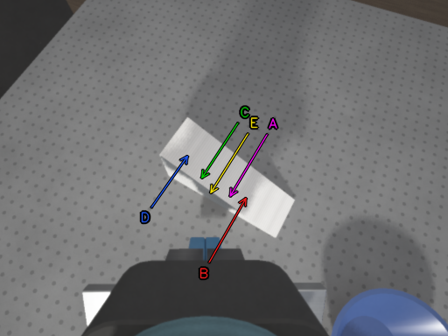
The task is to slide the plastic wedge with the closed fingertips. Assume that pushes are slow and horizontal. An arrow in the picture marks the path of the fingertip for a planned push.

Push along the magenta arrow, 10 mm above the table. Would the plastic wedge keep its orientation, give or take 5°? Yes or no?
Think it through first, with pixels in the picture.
The push goes from [267, 134] to [230, 195].
In the picture, it goes mostly down.
The center of mass is at [216, 173].
The push's line passes right of the center of mass.
Pushing down, right of the center of mass, turns it clockwise.
Answer: No
